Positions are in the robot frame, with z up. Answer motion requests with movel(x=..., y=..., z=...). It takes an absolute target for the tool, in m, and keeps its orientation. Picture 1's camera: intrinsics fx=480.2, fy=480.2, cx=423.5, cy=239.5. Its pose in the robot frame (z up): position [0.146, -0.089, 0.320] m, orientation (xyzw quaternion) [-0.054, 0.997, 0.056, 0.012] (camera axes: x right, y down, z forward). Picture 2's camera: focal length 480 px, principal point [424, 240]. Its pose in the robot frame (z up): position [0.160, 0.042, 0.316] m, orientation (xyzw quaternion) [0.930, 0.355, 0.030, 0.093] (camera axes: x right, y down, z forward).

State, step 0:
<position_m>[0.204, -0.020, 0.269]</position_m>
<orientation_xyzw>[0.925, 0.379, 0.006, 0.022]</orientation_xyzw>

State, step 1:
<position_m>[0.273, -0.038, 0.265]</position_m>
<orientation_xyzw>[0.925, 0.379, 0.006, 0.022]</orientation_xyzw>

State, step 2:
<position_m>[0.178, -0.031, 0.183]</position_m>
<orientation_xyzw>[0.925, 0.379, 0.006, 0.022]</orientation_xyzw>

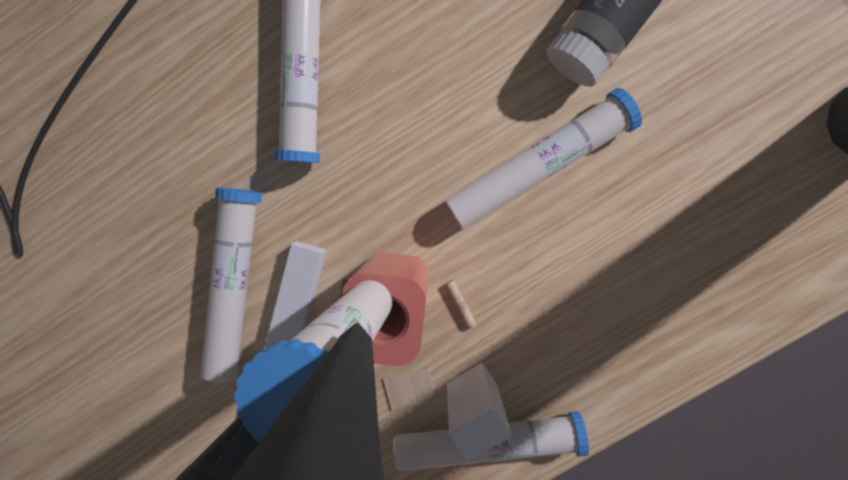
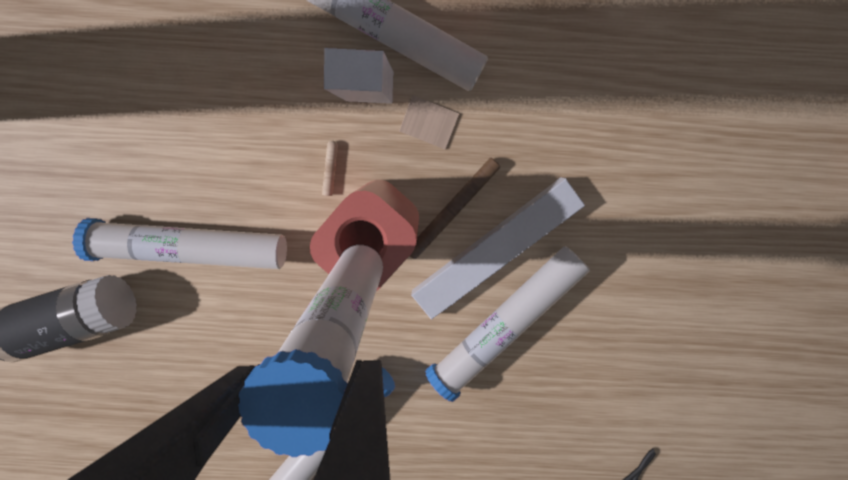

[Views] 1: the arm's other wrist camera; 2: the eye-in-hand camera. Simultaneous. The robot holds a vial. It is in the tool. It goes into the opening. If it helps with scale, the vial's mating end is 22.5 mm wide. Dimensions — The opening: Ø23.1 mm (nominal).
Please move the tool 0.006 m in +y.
movel(x=0.178, y=-0.025, z=0.183)
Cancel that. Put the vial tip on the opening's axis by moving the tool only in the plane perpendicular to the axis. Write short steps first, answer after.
Now at [0.178, -0.031, 0.183]
Move by [-0.008, 0.009, 0.000]
x: 0.178 - 0.008 = 0.170
y: -0.031 + 0.009 = -0.022
z: 0.183 + 0.000 = 0.183
=> movel(x=0.170, y=-0.022, z=0.183)
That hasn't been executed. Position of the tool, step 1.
[0.273, -0.038, 0.265]
